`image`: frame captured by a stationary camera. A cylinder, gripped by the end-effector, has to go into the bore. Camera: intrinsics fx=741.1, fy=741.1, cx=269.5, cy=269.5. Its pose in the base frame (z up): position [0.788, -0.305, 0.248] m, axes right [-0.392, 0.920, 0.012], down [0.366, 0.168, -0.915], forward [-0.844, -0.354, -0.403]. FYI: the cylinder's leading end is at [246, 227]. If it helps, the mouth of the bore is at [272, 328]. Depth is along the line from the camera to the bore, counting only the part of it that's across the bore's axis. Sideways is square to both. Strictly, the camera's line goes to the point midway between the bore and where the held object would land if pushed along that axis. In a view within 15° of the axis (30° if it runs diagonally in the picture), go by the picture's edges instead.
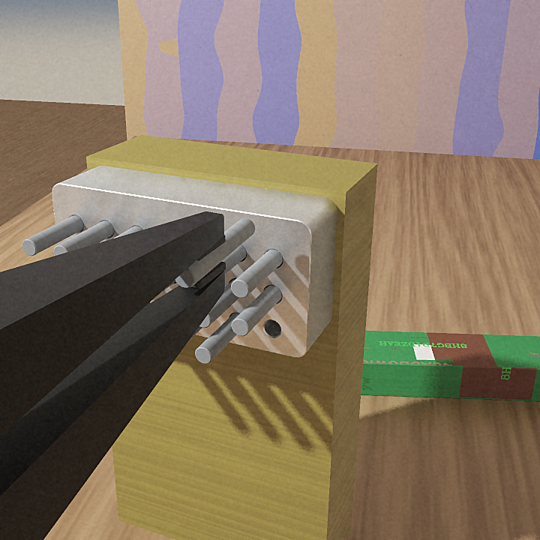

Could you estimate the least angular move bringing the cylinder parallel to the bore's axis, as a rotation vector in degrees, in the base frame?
[0, 1, -2]
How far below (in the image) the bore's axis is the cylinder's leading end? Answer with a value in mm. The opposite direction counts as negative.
-28.4
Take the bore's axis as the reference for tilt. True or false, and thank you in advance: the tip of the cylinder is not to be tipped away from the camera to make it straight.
True
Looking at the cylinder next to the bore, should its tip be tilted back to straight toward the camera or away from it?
Its tip should be tilted back toward the camera.
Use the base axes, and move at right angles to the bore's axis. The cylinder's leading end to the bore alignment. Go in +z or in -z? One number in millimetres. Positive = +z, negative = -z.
-38.8
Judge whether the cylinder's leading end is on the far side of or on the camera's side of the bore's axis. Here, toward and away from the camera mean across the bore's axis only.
camera's side
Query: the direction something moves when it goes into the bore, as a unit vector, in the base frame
[-1.00, 0.00, 0.00]
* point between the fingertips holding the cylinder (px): [218, 250]
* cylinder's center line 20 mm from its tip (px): [218, 250]
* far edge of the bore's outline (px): [266, 333]
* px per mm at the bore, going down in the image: 3.1
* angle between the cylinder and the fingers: 4°
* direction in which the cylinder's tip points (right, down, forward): [0.36, -0.36, 0.86]
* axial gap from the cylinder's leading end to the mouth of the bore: 11.7 mm
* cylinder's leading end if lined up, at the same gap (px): [257, 345]
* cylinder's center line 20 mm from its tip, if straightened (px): [215, 250]
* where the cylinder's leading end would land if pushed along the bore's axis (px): [262, 215]
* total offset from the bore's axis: 39.0 mm
